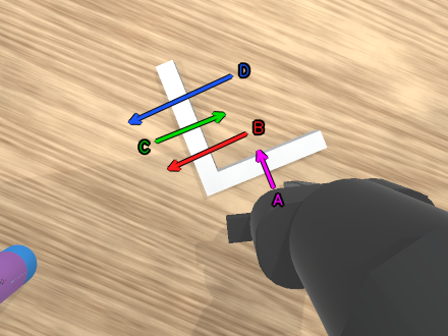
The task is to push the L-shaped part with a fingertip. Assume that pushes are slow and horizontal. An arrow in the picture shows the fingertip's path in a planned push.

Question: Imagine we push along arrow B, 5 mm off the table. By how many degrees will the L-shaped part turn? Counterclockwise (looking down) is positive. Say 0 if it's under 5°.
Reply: 0
